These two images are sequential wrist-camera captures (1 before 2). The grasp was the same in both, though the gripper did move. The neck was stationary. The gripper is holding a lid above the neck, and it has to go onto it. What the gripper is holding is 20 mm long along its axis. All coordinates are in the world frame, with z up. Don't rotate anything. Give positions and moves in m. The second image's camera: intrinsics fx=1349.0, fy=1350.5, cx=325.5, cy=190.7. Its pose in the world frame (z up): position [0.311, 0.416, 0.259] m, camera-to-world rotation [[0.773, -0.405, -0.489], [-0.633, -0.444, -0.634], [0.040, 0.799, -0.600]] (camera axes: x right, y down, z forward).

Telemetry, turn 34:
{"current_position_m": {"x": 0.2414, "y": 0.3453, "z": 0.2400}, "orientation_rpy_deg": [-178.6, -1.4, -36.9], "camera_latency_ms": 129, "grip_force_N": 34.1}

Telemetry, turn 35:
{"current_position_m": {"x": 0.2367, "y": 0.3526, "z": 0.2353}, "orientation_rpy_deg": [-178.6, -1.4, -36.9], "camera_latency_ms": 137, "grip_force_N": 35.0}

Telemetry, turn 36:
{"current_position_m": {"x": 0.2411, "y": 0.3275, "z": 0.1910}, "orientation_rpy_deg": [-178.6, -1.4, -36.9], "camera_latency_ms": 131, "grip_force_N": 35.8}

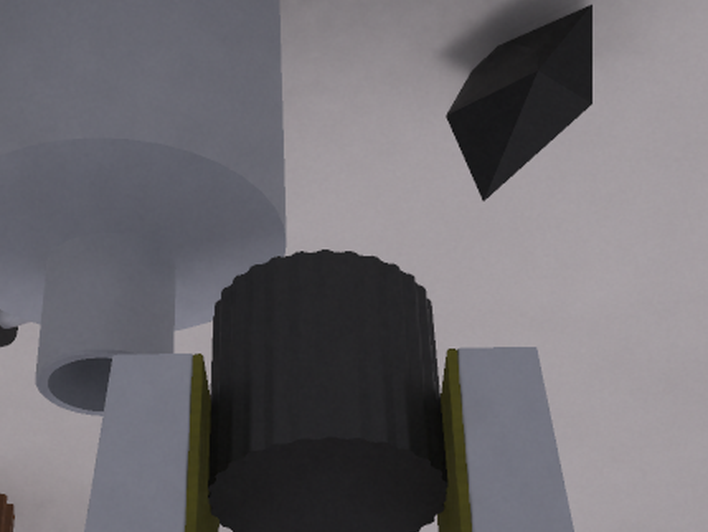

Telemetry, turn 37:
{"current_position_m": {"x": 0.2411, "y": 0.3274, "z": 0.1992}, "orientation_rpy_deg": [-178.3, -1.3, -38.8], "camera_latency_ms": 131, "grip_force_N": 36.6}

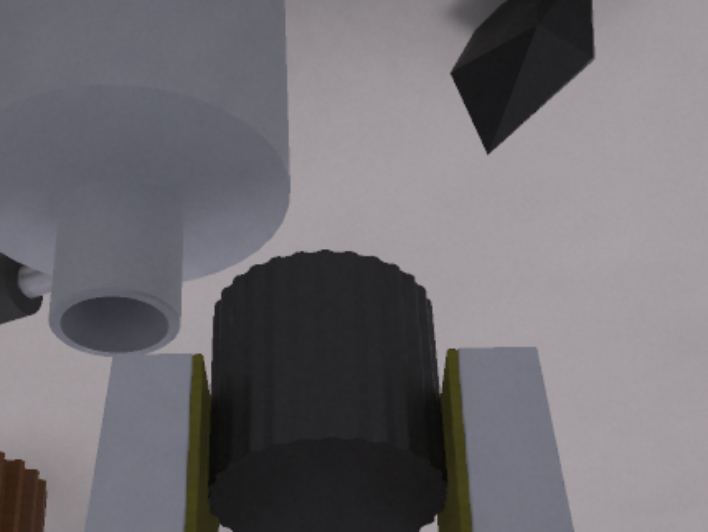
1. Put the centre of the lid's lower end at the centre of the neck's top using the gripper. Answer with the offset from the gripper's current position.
{"x": -0.0296, "y": 0.0006, "z": -0.0111}
